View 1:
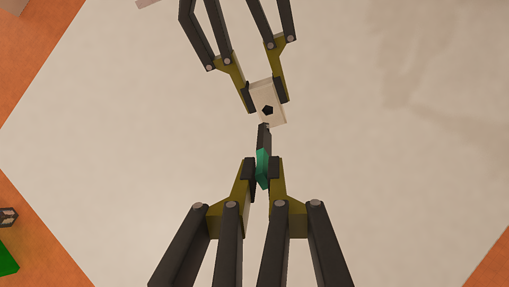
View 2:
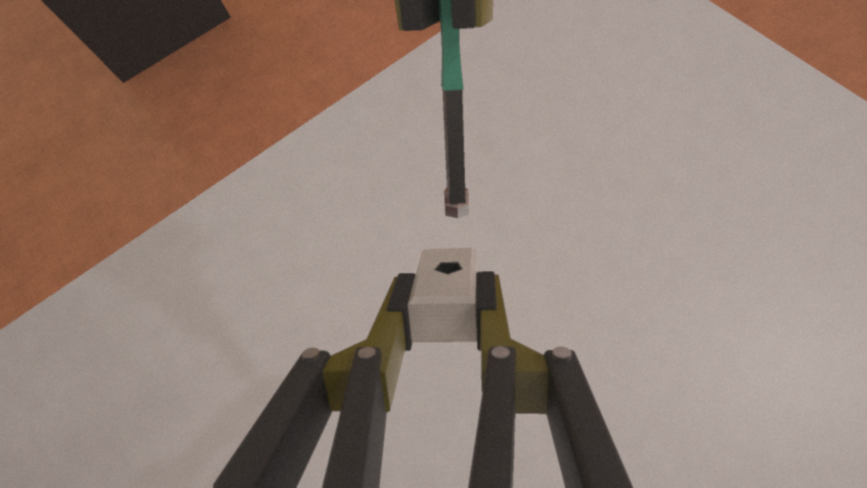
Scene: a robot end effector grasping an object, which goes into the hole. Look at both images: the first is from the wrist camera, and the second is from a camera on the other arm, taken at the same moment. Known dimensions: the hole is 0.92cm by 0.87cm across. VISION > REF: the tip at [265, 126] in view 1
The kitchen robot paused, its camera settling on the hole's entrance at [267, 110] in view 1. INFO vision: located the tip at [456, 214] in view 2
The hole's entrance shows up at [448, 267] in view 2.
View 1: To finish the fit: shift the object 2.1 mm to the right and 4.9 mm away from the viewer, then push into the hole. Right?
Not yet. That move goes the wrong way. Twist the object 9° clockwise, as seen from its back end. Move the object 2.1 mm to the right and 4.9 mm toward the viewer. Then guide it straight in.
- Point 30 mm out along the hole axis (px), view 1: [268, 128]
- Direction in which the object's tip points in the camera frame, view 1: [0.06, -0.53, 0.85]
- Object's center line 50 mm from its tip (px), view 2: [450, 55]
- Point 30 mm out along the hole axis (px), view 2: [443, 184]
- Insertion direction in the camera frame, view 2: [0.07, 0.91, 0.41]
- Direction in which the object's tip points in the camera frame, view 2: [0.06, 0.91, 0.42]
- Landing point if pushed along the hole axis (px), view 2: [459, 262]
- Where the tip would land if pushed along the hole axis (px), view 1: [265, 115]
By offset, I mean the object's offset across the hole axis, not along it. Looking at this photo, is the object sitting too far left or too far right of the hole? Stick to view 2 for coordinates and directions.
It's sitting too far right.
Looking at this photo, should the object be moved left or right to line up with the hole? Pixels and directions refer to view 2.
It should be moved left.
